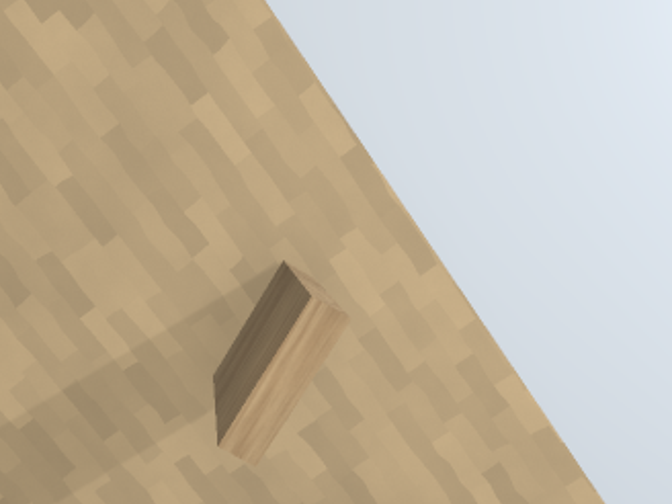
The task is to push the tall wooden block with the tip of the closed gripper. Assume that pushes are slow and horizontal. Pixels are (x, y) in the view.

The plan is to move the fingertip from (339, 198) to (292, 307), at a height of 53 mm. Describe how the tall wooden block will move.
It slides along with almost no turn.
